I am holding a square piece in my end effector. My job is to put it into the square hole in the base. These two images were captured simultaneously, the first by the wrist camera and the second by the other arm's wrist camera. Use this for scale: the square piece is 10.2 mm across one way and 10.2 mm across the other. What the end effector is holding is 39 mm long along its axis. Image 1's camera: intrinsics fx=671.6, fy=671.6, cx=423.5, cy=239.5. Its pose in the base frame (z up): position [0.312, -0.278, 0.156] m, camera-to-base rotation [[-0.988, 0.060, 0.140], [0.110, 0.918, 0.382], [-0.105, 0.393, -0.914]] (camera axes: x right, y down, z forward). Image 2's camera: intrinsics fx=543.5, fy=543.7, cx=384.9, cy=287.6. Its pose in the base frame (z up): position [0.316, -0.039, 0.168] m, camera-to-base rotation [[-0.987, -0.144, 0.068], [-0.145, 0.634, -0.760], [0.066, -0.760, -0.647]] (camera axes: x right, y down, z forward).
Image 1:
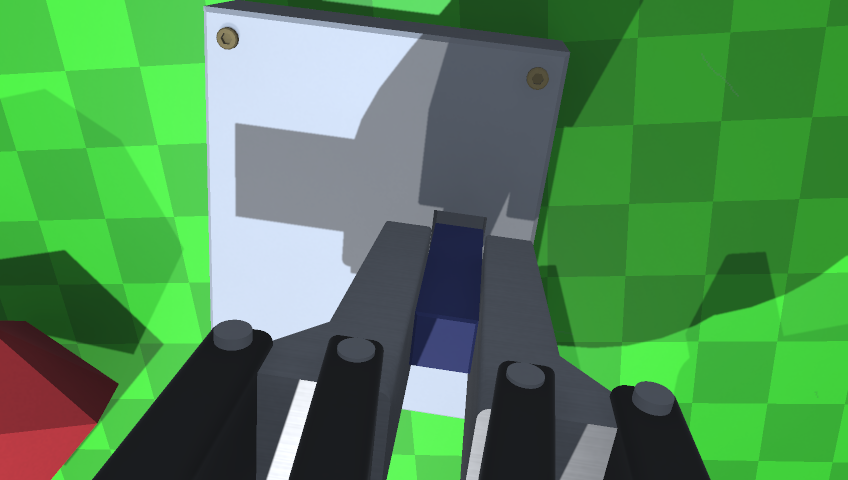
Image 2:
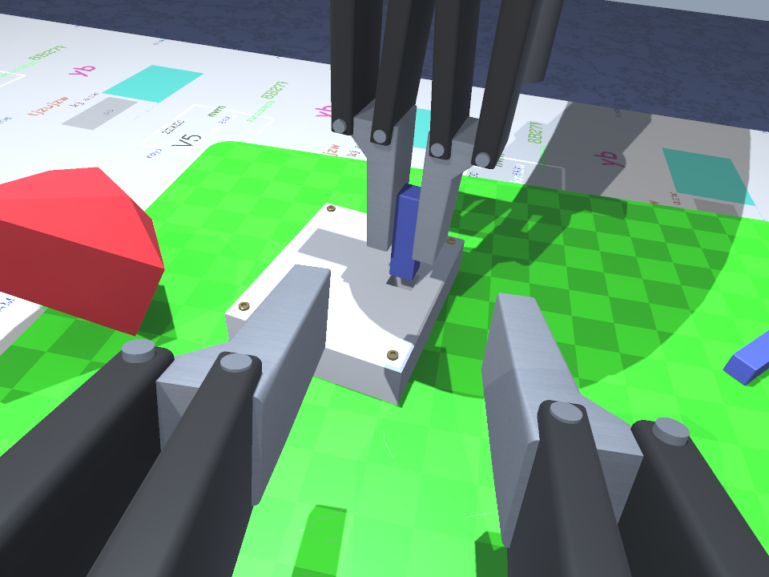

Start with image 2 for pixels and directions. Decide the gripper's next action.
It's lined up and straight, so slide it straight in.

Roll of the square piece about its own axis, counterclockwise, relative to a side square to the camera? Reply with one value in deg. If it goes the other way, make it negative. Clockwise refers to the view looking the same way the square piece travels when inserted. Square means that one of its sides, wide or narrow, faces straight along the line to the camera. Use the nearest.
-15

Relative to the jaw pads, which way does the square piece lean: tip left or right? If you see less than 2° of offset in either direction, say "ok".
ok
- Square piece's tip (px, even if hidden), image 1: [456, 247]
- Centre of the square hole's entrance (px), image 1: [457, 237]
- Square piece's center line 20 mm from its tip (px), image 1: [450, 290]
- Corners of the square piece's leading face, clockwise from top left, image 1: [437, 224], [481, 230], [475, 269], [432, 263]
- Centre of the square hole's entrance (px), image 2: [403, 279]
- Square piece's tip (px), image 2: [404, 271]
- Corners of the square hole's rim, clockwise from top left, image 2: [395, 268], [420, 275], [411, 291], [385, 283]
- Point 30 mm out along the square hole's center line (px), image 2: [409, 221]
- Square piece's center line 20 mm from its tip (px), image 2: [408, 232]
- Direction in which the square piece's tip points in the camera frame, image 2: [-0.07, 0.76, 0.65]
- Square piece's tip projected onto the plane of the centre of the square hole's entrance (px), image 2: [403, 279]
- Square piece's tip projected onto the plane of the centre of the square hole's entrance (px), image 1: [457, 238]

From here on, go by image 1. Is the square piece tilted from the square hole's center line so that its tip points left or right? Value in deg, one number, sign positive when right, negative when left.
0
